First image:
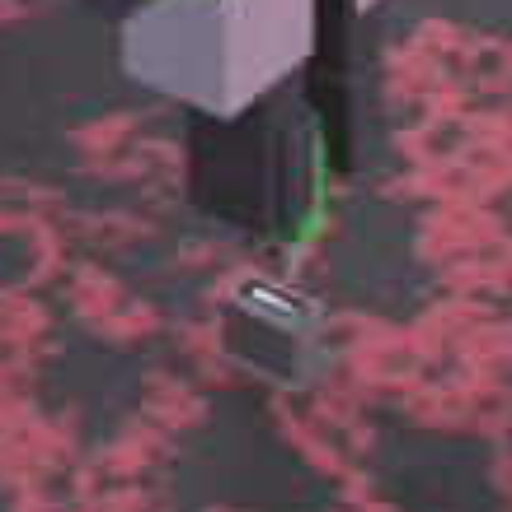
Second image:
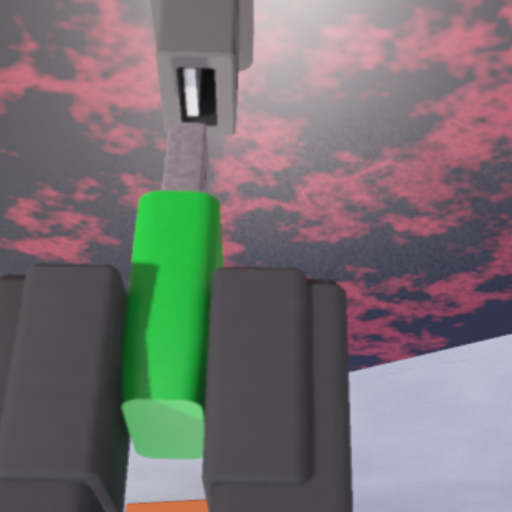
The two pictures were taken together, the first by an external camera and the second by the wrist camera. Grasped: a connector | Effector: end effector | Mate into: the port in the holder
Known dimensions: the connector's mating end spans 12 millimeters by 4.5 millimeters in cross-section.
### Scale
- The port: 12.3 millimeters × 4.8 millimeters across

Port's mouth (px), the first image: (270, 299)
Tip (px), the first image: (266, 263)
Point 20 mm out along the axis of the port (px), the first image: (268, 215)
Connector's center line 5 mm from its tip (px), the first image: (268, 242)
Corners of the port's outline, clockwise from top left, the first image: (235, 292), (252, 278), (306, 305), (289, 320)
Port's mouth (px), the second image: (197, 98)
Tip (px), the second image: (190, 152)
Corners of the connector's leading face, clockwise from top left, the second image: (168, 121), (206, 121), (210, 181), (176, 181)
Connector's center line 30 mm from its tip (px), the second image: (171, 375)
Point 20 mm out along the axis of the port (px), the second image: (188, 234)
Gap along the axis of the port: 7.8 mm
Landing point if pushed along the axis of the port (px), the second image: (194, 103)
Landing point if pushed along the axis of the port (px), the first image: (267, 295)
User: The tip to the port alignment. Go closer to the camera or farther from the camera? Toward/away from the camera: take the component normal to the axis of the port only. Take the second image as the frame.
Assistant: Closer
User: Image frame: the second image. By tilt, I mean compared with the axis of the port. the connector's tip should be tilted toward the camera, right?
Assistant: yes
